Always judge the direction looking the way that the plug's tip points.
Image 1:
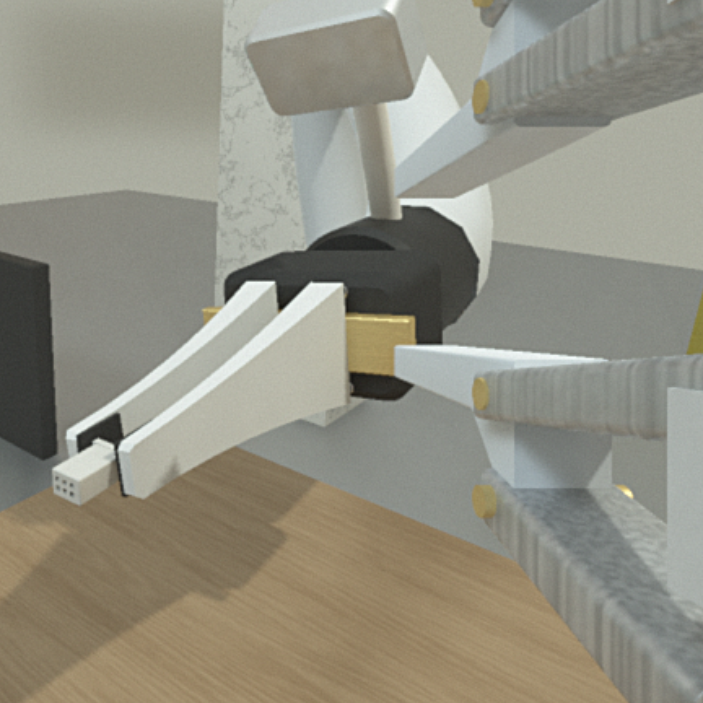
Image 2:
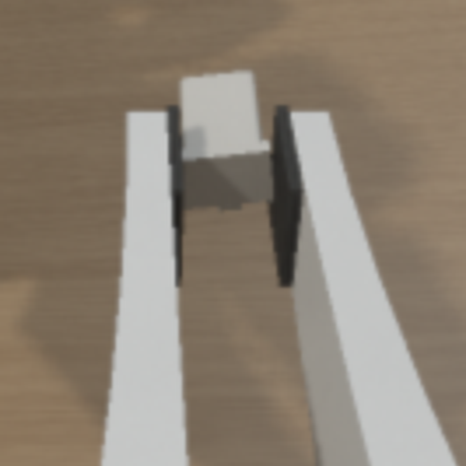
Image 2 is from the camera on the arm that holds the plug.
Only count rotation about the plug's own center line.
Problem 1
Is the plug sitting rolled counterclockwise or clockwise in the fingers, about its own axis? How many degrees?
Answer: 9 degrees counterclockwise
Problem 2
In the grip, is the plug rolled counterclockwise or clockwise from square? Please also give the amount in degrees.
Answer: 9 degrees counterclockwise
